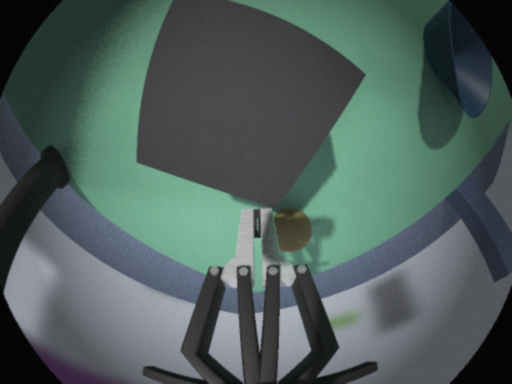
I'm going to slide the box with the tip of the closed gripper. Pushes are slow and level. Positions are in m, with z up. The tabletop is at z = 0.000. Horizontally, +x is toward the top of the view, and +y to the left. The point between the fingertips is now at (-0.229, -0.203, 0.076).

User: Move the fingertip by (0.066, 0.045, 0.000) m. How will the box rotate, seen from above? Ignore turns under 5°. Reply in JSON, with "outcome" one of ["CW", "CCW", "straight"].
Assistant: {"outcome": "CW"}
